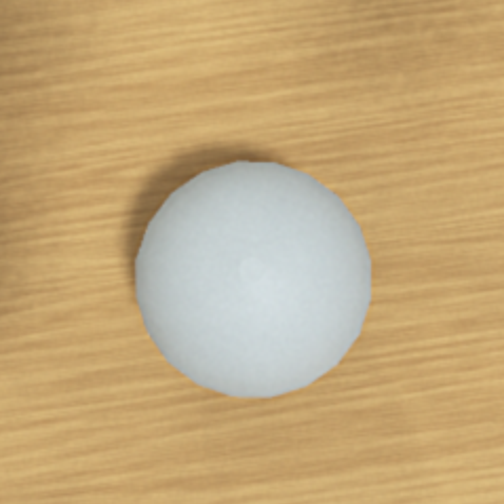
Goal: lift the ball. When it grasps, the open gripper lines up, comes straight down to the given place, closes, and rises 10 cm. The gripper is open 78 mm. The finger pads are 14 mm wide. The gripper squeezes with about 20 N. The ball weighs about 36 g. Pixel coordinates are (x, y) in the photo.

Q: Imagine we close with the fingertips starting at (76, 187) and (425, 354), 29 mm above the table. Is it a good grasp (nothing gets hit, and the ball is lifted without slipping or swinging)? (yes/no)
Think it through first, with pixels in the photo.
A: Way in: clear.
The fingers overlap it by 19 mm from their tips.
Width at the pads: 46 mm
Once gripped, the pads press on it about 10° from head-on.
Weight: about 36 g
Center of mass: (253, 278), 1 mm horizontally from the middle of where it's gripped
The pads can hold that.
Answer: yes
